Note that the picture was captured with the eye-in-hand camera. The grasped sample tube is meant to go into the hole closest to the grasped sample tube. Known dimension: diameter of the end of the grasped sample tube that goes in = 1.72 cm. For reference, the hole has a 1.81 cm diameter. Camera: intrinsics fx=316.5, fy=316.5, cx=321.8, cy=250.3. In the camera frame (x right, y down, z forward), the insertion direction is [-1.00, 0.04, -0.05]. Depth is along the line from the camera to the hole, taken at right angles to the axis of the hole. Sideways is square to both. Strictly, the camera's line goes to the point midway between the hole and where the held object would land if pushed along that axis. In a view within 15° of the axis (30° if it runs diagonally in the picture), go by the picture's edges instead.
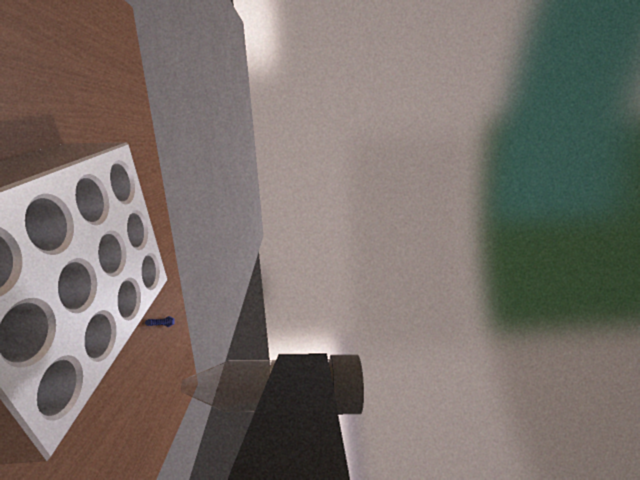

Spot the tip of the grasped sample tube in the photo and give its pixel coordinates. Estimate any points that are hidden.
[183, 385]
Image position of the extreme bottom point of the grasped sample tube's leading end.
[182, 392]
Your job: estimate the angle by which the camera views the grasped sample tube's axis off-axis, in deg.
72
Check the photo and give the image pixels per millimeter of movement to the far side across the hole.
2.1
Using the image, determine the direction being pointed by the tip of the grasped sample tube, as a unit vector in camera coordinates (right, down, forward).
[-1.00, -0.01, -0.07]
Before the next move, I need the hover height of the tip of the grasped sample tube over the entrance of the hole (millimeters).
41.2
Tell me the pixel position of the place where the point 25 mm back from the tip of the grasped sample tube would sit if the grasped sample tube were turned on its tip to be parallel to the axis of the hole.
[253, 381]
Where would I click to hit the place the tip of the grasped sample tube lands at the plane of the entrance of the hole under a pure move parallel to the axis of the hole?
[63, 393]
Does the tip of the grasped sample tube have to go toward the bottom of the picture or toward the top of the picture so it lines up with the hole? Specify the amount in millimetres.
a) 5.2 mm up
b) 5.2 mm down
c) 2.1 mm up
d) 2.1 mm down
c
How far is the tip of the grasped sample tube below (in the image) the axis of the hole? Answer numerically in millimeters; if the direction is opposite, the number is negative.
2.1
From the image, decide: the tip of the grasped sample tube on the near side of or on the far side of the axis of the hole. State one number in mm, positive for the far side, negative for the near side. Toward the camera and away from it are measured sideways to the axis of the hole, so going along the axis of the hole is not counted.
1.5
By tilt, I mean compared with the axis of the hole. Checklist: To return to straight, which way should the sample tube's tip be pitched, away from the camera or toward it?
The tip should be pitched 2° away from the camera.
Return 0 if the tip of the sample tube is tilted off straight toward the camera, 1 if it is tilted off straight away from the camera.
0
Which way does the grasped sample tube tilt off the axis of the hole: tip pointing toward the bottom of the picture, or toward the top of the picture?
up
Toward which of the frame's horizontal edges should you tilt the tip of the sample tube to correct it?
Toward the bottom edge
